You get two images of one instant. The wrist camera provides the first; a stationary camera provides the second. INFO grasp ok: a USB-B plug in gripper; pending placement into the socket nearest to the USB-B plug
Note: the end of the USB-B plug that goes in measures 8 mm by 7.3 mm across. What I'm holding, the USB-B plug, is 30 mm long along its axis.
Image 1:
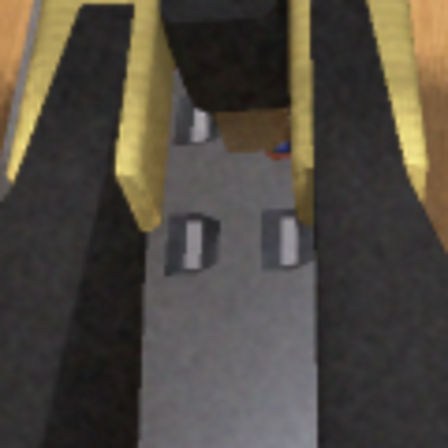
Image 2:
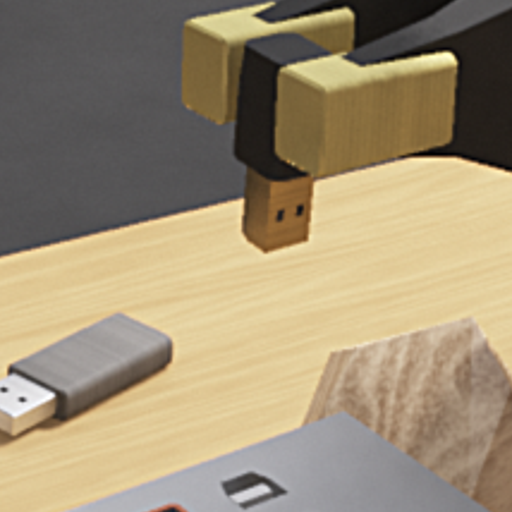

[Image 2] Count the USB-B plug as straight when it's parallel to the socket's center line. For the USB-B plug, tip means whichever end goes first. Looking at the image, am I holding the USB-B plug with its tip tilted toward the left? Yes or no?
Yes
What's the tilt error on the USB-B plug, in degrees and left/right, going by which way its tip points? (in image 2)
1.5° left
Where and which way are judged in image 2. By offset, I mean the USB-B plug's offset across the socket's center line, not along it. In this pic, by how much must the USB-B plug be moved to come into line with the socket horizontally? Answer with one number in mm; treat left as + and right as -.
+0.7 mm
